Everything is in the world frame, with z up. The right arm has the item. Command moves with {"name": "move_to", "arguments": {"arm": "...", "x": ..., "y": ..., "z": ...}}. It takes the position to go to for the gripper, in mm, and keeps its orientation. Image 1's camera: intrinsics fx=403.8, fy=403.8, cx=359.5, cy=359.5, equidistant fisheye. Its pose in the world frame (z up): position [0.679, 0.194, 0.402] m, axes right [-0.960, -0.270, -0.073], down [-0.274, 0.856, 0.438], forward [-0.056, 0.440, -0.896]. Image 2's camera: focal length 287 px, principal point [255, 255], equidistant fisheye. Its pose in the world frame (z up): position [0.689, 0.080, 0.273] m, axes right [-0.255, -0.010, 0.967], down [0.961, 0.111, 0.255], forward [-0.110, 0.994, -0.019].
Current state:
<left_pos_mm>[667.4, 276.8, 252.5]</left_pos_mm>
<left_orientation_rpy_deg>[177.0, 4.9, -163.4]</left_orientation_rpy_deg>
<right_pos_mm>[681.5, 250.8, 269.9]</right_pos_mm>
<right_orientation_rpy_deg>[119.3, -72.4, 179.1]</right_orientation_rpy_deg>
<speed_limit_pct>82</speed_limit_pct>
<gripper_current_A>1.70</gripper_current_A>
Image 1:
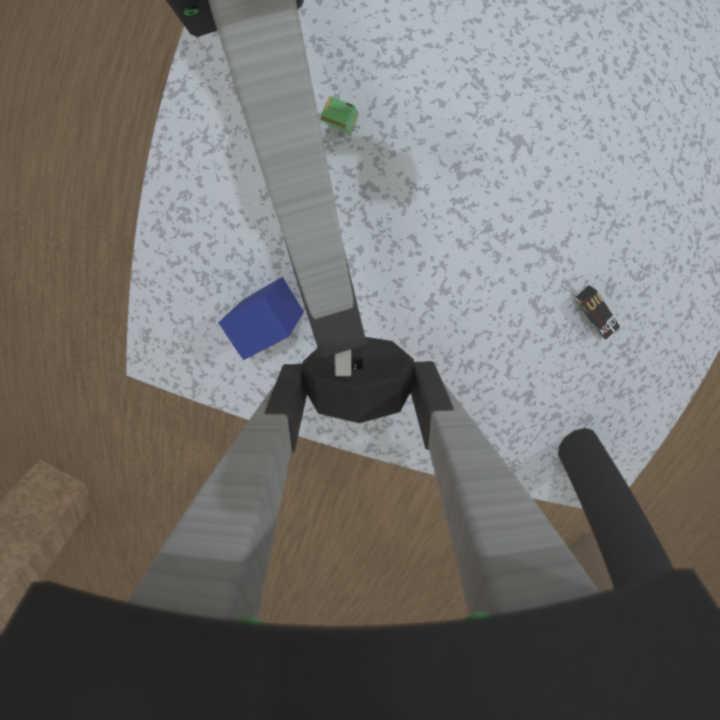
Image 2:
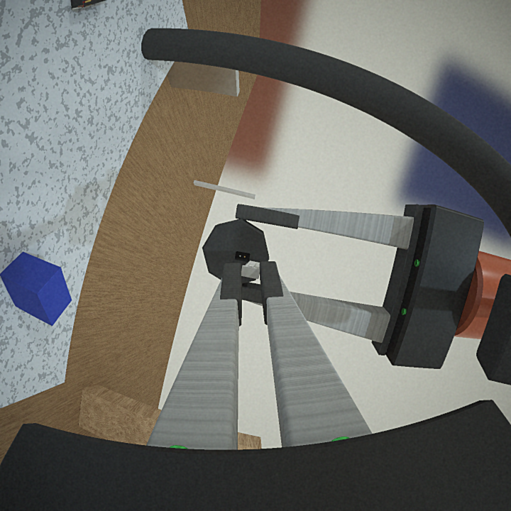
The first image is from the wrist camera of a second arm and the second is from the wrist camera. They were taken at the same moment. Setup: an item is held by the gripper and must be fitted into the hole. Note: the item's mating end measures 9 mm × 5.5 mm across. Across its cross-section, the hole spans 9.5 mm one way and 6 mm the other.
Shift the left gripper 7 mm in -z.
{"name": "move_to", "arguments": {"arm": "left", "x": 667.4, "y": 276.8, "z": 245.5}}
